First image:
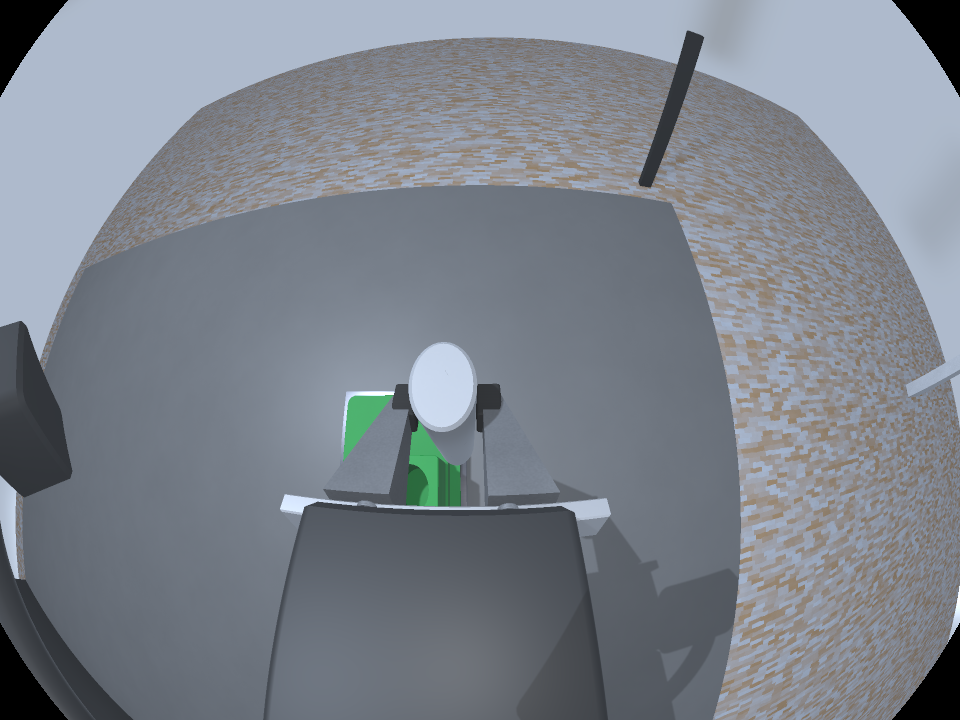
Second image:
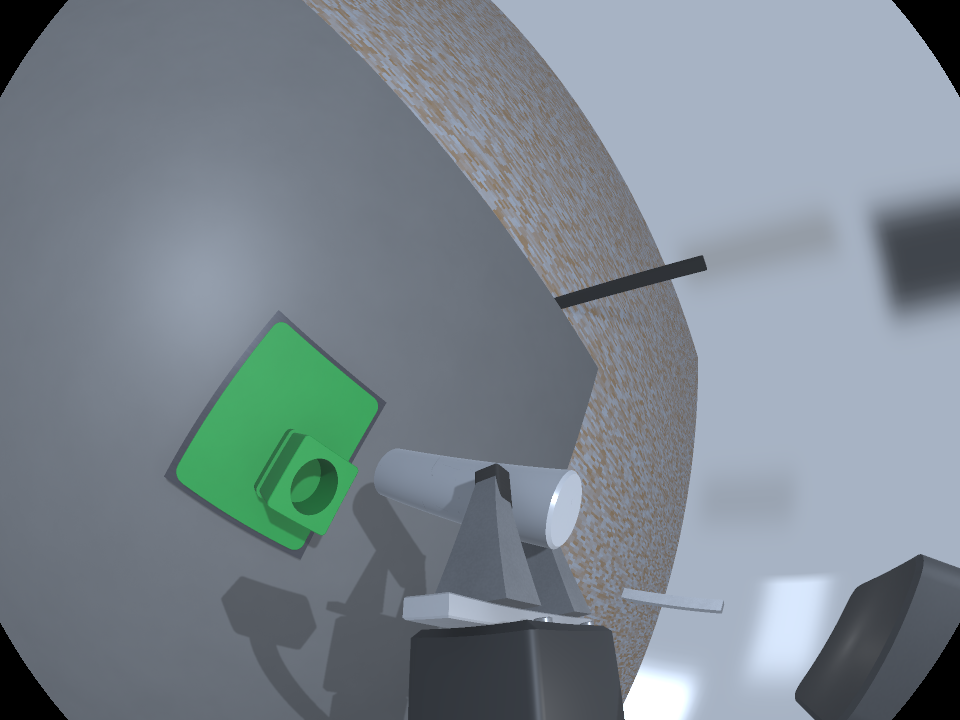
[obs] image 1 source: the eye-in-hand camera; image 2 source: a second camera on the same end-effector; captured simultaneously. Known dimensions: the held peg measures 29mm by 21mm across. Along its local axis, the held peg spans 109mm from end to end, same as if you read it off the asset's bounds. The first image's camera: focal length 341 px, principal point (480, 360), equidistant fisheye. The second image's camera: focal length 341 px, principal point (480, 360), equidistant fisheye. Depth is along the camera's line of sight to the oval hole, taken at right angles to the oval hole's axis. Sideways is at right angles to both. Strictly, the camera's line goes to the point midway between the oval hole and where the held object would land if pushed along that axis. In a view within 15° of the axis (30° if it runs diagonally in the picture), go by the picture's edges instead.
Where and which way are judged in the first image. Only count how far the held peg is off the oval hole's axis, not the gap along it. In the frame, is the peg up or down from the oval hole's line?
It's up from the line in the frame.
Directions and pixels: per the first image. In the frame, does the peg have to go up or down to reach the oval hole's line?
It has to go down in the frame.
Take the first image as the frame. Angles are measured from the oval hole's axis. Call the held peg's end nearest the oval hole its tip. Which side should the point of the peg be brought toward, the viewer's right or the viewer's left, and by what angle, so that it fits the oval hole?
The viewer's right, 4°
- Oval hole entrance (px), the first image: (409, 489)
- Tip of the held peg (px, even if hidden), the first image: (456, 442)
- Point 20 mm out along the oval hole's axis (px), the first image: (401, 488)
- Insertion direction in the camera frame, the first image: [0.04, 0.39, 0.92]
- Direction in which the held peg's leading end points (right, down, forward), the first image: [-0.03, 0.39, 0.92]
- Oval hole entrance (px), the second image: (314, 487)
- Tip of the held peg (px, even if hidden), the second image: (391, 471)
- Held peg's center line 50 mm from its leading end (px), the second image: (450, 487)
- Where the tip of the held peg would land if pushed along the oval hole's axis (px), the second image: (382, 469)
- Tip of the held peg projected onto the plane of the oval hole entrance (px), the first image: (458, 444)
